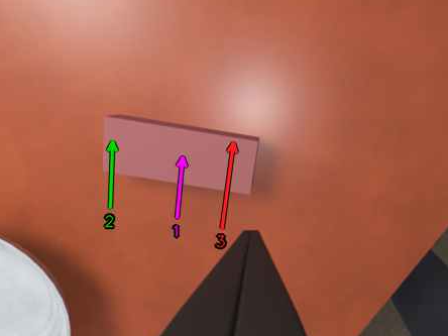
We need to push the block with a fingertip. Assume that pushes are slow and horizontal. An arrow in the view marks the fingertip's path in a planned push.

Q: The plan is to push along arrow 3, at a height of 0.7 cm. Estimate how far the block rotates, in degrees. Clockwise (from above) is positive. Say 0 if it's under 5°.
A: -30
